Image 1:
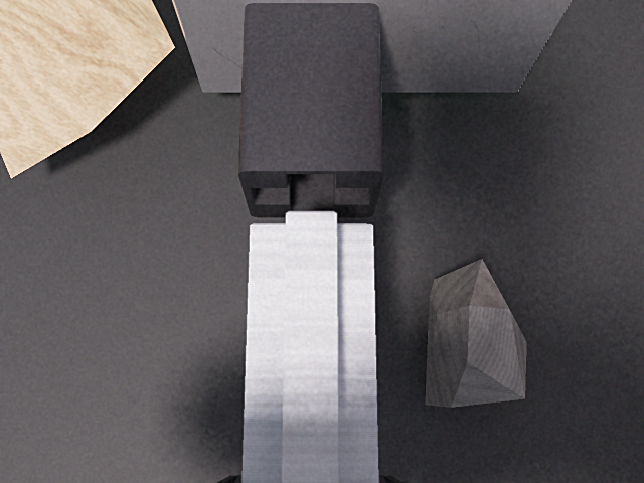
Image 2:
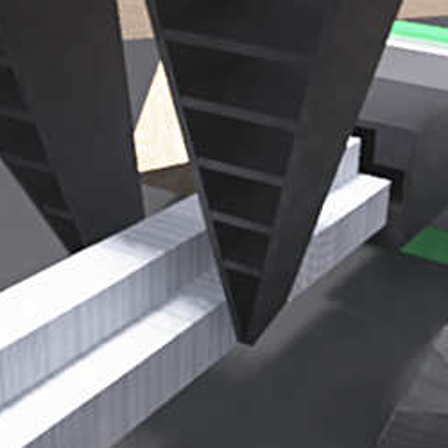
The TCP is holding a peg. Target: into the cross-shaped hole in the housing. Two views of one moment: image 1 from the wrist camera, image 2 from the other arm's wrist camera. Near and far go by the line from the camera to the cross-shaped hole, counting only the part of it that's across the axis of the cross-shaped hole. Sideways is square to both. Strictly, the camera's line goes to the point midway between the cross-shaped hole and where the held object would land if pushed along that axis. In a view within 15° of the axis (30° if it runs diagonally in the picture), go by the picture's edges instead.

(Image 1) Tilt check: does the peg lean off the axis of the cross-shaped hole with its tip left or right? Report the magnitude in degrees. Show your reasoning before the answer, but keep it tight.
Tip at (311, 230)
50 mm back along its center line: (310, 444)
If it were straight, that would be at (311, 444)
The difference has a component of 0.6 px left
At about 4.48 px/mm, that's 0.6 / 4.48 = 0.1 mm
Its rear end leans asin(0.1 / 50) = 0° that way
=> 0 degrees

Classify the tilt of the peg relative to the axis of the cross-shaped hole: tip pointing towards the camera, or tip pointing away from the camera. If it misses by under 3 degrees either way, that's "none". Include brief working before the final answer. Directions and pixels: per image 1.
If it were straight, the peg would be seen about 73° from end-on
It's seen about 73° from end-on
Its rear end leans 73 - 73 = 0°
=> none

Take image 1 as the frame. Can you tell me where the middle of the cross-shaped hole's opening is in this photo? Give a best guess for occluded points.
(311, 196)

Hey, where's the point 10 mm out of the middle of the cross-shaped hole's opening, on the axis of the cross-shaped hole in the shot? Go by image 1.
(311, 235)

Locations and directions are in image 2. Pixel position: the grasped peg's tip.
(336, 189)

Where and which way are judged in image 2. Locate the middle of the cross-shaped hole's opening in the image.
(350, 179)

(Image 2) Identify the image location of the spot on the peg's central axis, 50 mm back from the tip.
(228, 259)

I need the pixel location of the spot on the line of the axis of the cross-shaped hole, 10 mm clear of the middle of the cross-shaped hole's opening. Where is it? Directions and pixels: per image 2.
(333, 190)

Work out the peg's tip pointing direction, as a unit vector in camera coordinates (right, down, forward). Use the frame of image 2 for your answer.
[0.45, -0.31, 0.84]

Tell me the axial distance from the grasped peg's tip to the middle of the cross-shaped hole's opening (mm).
8.7 mm

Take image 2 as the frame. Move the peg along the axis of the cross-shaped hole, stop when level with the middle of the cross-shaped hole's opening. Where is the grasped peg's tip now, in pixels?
(350, 179)

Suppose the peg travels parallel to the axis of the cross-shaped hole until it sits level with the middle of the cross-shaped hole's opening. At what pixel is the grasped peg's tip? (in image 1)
(311, 196)
